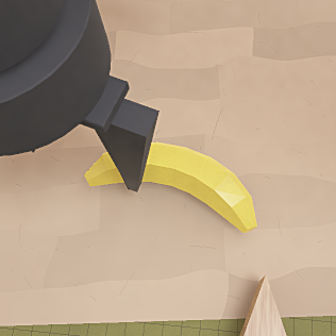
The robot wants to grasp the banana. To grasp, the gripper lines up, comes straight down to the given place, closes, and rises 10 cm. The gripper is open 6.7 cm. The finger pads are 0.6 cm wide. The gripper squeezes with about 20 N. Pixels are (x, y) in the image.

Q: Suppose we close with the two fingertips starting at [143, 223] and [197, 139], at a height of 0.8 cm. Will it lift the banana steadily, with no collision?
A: Yes.
